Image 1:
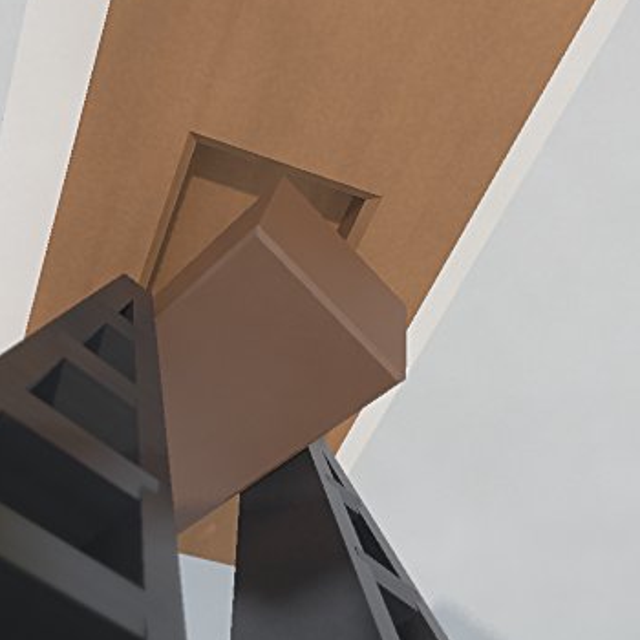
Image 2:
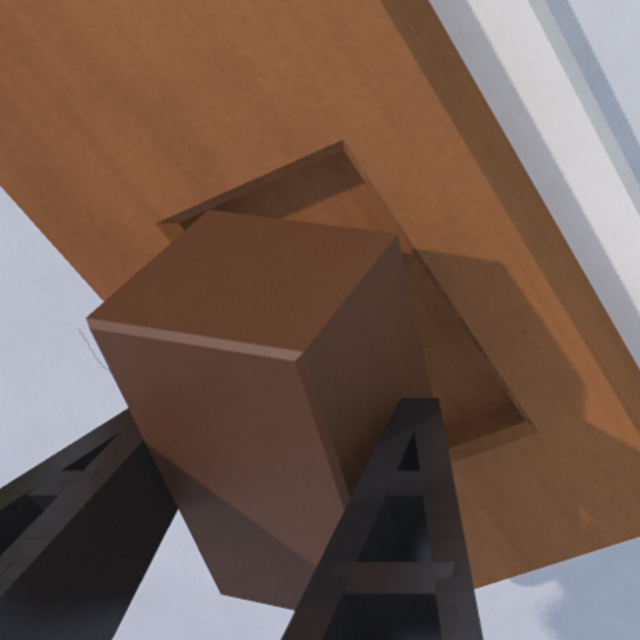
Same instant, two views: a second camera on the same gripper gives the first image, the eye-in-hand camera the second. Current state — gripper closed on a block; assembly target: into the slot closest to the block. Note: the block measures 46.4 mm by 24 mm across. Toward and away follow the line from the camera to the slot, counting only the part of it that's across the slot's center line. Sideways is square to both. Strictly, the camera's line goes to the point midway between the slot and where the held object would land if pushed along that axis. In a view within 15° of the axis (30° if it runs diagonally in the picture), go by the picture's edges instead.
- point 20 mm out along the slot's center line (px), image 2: (310, 435)
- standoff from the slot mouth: 6.5 mm
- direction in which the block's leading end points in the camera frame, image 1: [0.23, -0.48, 0.85]
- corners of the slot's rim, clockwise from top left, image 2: (172, 228), (339, 154), (524, 428), (376, 480)
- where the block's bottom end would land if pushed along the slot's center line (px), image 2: (360, 336)
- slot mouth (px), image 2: (360, 335)

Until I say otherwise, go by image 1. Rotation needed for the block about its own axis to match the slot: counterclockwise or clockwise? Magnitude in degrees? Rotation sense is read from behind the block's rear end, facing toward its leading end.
24 degrees counterclockwise

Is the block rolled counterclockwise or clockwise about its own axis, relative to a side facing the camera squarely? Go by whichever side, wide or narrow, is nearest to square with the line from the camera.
clockwise
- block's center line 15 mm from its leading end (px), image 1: (202, 393)
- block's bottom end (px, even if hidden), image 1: (225, 341)
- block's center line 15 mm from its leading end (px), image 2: (282, 453)
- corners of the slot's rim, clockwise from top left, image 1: (196, 145), (367, 203), (246, 452), (103, 414)
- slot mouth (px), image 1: (224, 318)
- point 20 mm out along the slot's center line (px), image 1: (228, 394)
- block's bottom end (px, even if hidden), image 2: (346, 365)

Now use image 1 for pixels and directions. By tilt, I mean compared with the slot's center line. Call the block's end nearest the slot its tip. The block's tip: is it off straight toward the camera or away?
Away, by 5°.

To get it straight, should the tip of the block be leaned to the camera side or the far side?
Lean it 5° to the camera side.

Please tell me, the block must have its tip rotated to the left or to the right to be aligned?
To the left.

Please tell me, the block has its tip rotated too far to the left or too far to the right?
Too far to the right.

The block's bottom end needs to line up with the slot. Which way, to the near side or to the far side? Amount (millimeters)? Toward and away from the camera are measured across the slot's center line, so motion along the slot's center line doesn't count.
0.2 mm to the near side

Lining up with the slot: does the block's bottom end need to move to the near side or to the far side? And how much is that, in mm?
0.2 mm to the near side
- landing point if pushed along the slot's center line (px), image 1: (224, 319)

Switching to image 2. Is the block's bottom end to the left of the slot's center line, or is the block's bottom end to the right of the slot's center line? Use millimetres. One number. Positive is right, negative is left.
+0.2

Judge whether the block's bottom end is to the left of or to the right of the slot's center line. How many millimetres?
0.2 mm right

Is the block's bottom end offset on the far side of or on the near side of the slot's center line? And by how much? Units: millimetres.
0.1 mm to the far side
